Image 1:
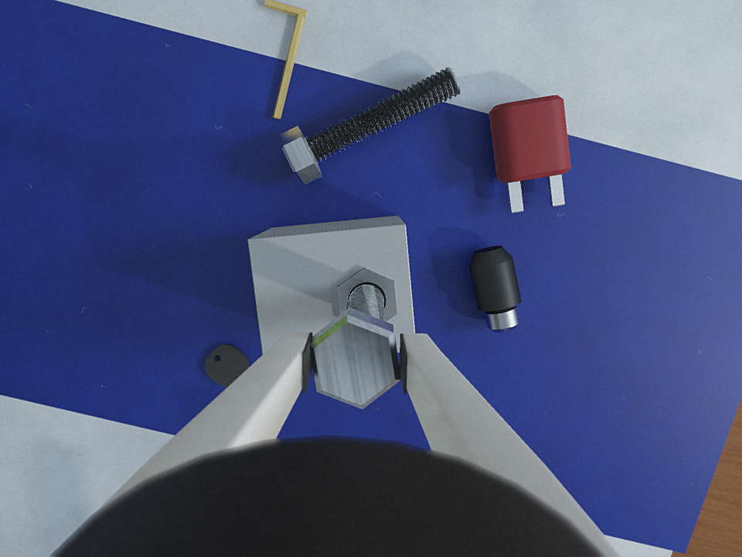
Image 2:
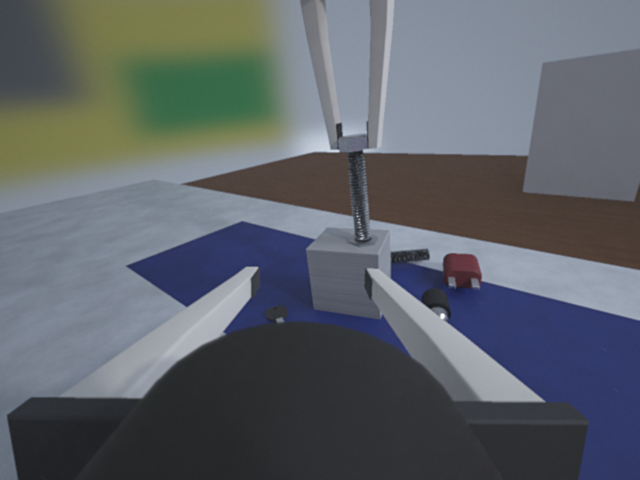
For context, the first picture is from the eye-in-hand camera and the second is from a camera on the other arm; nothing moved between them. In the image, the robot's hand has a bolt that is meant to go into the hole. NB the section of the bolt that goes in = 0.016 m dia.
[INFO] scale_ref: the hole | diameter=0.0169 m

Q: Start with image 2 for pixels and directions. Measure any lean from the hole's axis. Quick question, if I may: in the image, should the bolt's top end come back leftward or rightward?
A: It should come back 1.8° rightward.

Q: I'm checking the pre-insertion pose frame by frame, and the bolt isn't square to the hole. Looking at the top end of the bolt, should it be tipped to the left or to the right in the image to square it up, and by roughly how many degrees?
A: To the right, about 1.8°
